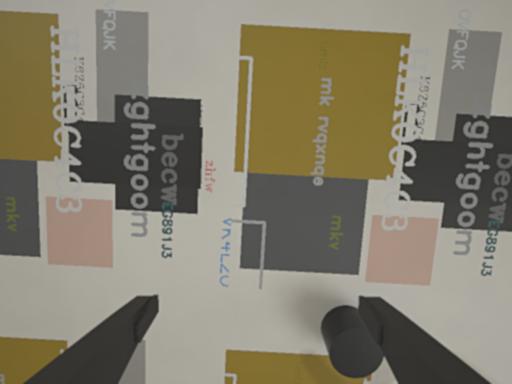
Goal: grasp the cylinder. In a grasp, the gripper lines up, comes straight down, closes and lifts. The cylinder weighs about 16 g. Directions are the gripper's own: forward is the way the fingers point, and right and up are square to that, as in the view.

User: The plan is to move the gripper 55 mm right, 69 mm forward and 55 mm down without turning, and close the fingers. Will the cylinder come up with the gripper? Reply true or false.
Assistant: true
